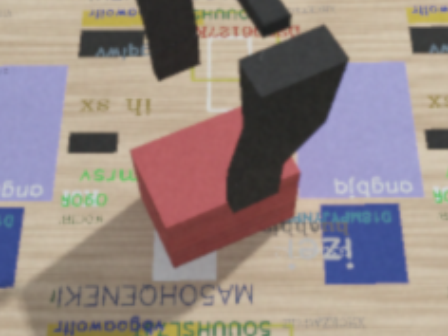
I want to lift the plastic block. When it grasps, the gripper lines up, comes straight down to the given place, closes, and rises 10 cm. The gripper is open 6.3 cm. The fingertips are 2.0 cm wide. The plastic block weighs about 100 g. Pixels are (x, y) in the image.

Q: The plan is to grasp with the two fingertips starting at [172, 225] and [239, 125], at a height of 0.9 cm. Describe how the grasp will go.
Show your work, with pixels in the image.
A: Way in: a finger hits the plastic block at [186, 201].
Answer: A finger hits the plastic block on the way in.
